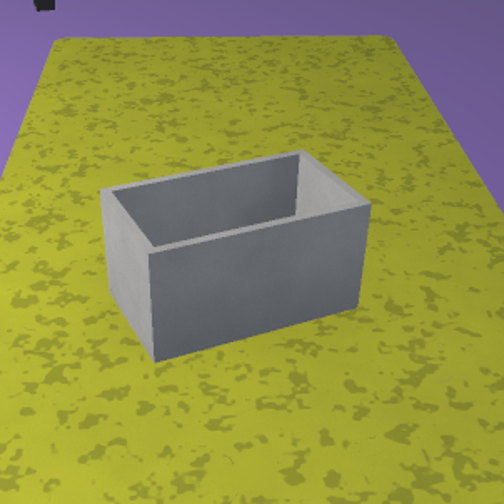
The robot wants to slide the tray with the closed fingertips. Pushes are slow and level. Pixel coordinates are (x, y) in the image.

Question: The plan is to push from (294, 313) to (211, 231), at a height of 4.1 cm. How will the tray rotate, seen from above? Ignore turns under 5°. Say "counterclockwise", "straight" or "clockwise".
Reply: clockwise
